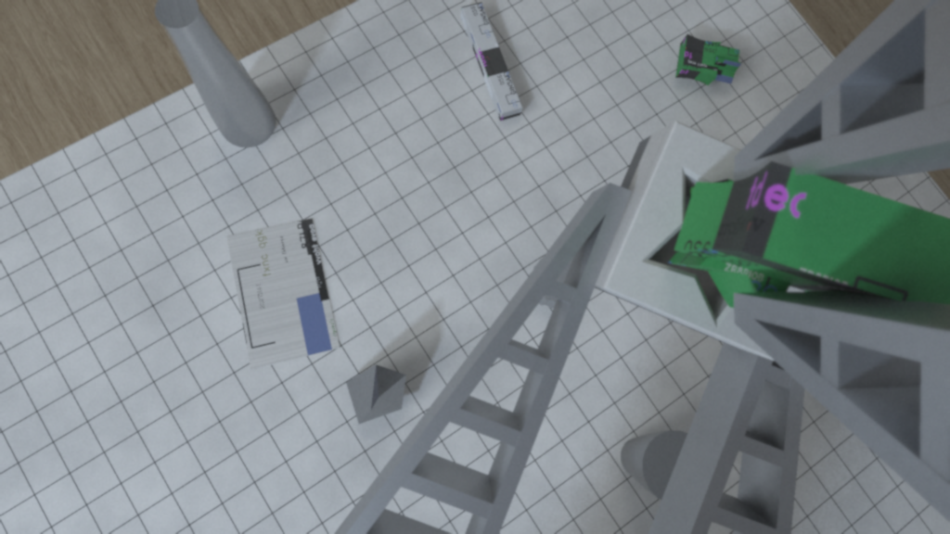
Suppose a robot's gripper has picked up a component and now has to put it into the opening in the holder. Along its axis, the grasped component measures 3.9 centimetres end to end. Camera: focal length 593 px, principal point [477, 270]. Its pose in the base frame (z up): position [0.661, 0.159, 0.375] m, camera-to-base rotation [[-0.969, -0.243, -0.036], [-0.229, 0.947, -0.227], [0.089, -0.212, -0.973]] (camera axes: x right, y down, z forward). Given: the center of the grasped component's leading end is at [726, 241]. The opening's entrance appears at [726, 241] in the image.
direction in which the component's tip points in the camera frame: [-0.02, -0.04, 1.00]
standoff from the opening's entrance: 0.7 mm
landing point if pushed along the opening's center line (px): [725, 241]
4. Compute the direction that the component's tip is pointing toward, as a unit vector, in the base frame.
[0.00, -0.26, -0.97]
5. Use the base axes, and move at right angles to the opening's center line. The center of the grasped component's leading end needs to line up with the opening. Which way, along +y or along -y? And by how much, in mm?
0.0 mm
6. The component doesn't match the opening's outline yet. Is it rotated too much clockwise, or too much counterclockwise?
It's rotated too much counterclockwise.
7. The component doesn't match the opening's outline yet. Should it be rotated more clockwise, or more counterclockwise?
It should be rotated more clockwise.
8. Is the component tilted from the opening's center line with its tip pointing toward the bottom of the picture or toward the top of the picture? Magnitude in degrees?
0°
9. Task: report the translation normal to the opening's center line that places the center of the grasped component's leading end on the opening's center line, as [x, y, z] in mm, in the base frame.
[-0.2, 0.0, 0.0]
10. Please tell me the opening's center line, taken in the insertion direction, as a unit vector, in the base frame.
[0.00, -0.25, -0.97]
